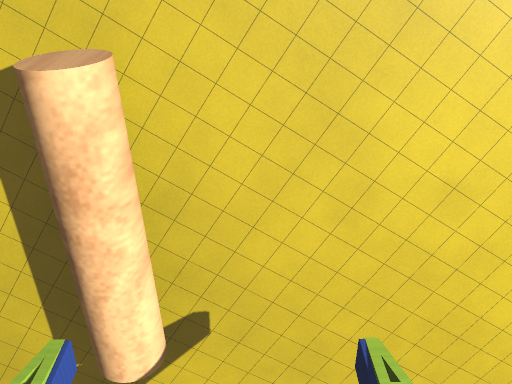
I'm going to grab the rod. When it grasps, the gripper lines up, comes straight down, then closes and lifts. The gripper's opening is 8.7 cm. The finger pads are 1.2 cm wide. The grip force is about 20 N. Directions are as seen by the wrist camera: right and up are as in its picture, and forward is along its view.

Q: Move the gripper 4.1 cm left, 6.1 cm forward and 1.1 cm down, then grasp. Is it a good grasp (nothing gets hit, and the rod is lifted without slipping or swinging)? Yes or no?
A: Yes

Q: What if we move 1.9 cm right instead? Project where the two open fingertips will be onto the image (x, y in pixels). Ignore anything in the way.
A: (134, 353) and (416, 352)
